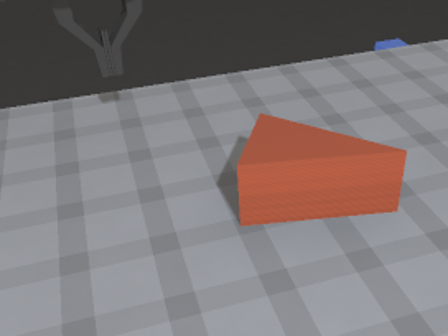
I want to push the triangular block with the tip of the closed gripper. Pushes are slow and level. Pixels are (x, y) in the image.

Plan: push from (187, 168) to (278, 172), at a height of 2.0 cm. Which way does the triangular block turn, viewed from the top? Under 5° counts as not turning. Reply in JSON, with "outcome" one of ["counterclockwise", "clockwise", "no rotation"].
{"outcome": "no rotation"}
